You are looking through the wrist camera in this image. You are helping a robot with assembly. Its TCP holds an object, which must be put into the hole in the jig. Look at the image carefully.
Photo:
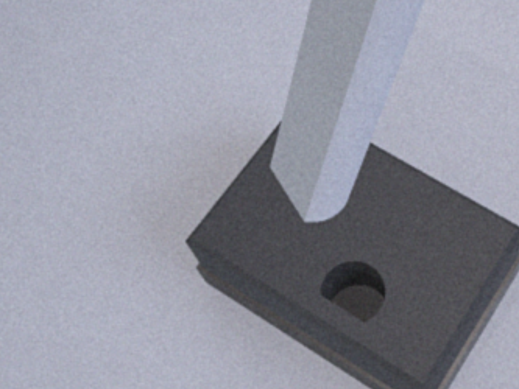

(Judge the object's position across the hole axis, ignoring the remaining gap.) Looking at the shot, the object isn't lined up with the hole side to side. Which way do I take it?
Right
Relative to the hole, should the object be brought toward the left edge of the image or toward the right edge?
It should be brought toward the right edge.
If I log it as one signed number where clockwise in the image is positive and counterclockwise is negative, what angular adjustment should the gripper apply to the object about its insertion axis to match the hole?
-25°
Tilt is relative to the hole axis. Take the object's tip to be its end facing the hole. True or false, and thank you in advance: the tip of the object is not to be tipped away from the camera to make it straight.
False
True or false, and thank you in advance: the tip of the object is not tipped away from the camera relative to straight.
True
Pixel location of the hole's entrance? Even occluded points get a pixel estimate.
(352, 292)
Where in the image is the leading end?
(307, 186)
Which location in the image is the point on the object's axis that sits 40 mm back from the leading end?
(351, 46)
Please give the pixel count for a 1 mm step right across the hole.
4.1
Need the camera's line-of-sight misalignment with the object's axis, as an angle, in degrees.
33°
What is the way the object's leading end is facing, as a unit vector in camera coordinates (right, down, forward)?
[-0.27, 0.58, 0.77]
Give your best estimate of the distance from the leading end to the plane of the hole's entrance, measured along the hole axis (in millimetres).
64.5 mm
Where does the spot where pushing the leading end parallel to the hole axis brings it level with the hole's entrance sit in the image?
(338, 295)
